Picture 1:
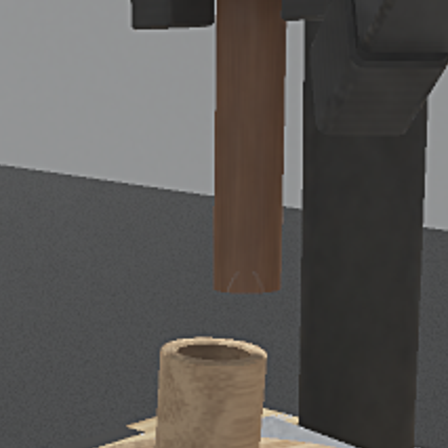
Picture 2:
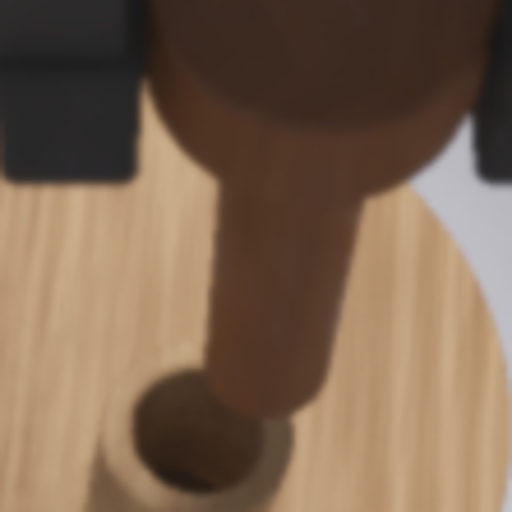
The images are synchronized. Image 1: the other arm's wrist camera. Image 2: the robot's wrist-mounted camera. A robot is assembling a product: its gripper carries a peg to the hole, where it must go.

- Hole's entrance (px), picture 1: (213, 350)
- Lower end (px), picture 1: (246, 288)
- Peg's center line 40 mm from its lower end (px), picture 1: (251, 35)
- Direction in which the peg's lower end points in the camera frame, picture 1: [0.03, 0.97, 0.23]
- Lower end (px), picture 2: (266, 360)
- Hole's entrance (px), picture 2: (198, 429)
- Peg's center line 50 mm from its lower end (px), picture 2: (314, 32)
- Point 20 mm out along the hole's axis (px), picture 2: (227, 335)
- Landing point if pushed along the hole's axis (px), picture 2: (248, 411)
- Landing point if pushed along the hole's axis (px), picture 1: (242, 354)

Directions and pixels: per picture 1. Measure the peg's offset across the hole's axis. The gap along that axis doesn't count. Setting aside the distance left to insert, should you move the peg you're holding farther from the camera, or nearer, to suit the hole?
Farther

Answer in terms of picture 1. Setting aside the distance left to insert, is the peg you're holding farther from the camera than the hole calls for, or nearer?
Nearer

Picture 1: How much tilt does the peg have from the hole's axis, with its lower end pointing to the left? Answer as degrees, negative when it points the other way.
-3

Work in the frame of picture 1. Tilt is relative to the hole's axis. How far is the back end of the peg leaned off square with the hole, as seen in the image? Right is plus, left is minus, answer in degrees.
-3°

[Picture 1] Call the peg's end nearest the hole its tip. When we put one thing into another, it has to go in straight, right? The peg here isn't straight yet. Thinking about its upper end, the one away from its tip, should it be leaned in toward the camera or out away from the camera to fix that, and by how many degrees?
In toward the camera, 4 degrees.

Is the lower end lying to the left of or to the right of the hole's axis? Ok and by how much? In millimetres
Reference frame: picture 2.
Right, 4 mm

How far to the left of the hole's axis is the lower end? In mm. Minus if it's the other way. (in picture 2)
-4
